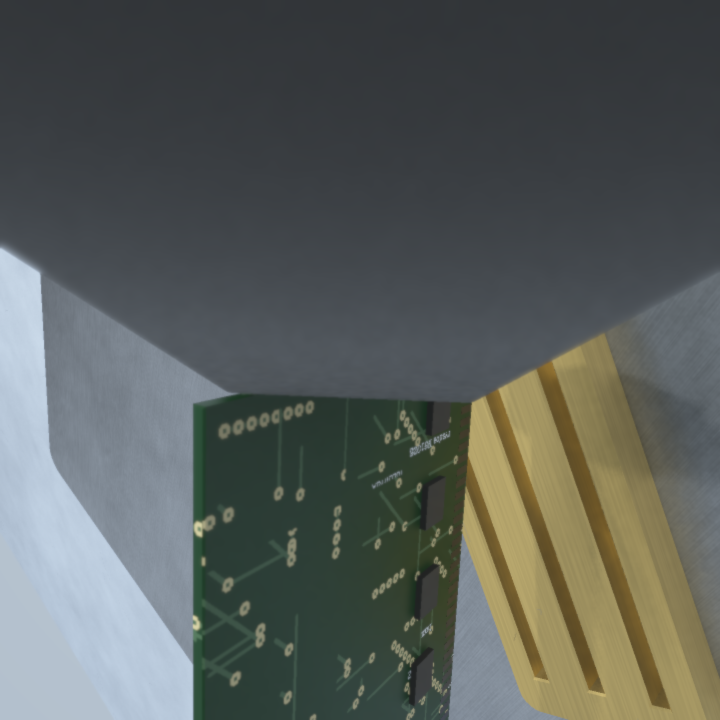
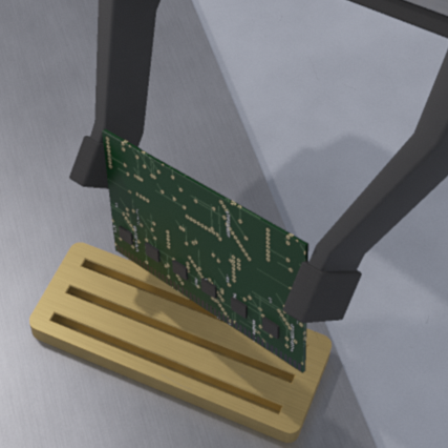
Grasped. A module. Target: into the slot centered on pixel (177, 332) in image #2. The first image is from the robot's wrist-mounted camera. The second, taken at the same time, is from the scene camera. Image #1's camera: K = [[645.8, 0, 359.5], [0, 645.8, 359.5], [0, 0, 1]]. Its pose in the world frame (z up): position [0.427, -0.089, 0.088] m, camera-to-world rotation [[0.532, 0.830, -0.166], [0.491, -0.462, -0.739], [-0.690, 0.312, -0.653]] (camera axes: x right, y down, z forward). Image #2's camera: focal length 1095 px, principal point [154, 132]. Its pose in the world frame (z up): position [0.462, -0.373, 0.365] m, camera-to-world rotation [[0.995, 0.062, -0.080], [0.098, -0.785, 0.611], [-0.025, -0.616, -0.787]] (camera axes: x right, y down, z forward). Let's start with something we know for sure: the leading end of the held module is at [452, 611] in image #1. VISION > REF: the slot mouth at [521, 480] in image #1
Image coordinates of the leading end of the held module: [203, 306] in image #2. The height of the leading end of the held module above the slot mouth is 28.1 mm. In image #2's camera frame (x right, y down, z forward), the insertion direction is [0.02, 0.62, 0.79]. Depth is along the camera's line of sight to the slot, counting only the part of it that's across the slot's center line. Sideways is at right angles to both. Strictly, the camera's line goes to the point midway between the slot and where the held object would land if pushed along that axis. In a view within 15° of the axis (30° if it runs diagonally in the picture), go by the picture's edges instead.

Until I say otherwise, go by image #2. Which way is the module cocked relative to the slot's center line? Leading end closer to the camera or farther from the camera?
Closer
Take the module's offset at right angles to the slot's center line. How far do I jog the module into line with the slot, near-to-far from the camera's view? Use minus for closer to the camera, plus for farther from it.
+4.6 mm
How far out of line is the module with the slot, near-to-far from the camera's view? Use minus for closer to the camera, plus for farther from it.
-4.6 mm
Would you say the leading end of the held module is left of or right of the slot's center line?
Right
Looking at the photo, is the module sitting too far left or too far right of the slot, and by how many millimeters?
Too far right, 9.8 mm
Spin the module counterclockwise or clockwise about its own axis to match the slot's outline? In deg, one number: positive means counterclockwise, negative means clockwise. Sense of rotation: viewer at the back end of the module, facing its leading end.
20
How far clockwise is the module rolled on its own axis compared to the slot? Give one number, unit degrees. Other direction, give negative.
20
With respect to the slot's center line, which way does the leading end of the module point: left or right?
Right
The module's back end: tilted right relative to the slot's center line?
No
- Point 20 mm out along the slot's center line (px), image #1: [461, 529]
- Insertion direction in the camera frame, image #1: [0.69, -0.31, 0.65]
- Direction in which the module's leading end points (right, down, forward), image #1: [0.56, -0.11, 0.82]
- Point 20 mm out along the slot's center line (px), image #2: [176, 306]
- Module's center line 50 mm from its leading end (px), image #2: [198, 197]
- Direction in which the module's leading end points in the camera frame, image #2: [0.06, 0.81, 0.58]
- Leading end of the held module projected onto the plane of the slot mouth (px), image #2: [203, 343]
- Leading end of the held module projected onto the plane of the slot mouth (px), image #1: [537, 530]
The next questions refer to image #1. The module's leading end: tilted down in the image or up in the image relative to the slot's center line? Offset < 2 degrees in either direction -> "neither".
neither
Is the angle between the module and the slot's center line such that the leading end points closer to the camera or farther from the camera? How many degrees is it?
Farther, 17 degrees
